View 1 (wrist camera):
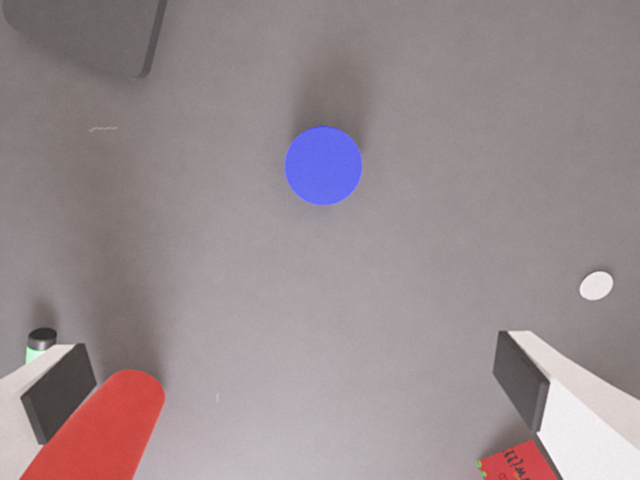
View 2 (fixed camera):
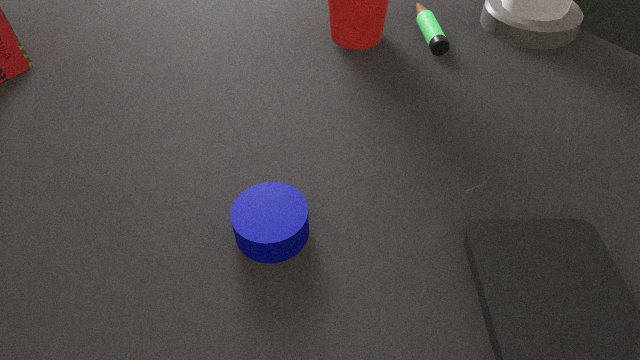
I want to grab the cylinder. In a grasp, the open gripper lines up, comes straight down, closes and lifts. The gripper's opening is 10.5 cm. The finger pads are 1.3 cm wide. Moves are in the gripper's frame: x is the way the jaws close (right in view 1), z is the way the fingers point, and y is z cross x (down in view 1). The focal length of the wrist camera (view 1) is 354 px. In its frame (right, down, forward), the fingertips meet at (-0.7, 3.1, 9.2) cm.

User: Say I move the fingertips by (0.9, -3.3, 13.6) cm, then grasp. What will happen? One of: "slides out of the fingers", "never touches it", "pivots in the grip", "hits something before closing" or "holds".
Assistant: holds

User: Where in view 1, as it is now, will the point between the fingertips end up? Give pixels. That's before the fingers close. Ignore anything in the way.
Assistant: (322, 163)
